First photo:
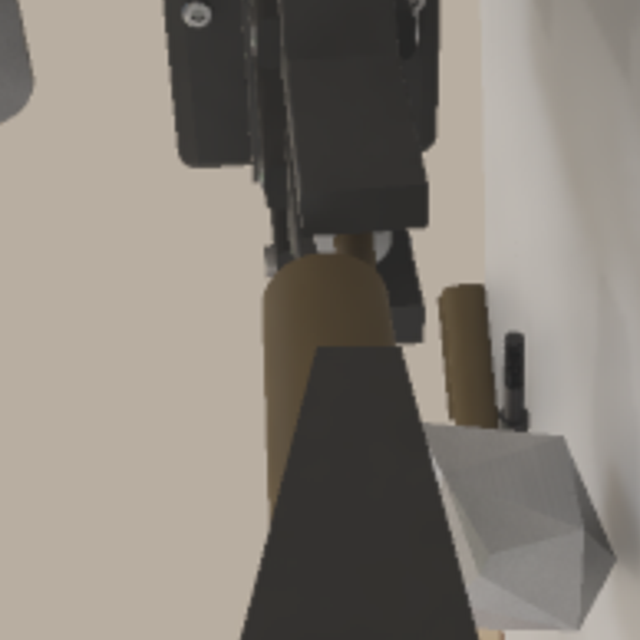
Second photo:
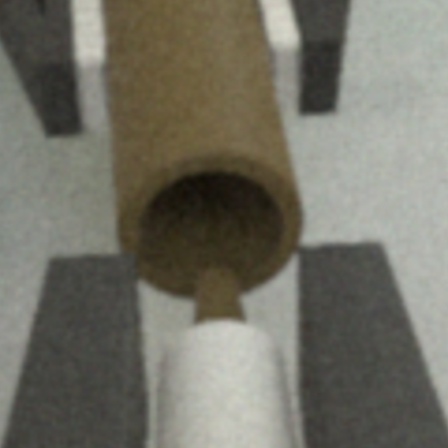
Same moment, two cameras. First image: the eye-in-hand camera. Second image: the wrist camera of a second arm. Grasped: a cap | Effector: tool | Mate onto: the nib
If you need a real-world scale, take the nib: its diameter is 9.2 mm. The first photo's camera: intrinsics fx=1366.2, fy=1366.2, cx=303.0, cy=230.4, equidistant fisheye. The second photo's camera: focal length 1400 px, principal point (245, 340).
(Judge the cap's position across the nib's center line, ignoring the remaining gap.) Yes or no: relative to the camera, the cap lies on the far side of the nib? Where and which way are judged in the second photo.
No

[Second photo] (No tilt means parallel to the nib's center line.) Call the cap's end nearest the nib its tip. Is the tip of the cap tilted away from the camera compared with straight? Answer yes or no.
yes

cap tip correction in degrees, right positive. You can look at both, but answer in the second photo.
-3

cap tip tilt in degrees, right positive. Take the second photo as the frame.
3

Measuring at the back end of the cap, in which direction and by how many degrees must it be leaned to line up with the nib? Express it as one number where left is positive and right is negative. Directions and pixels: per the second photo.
-3°
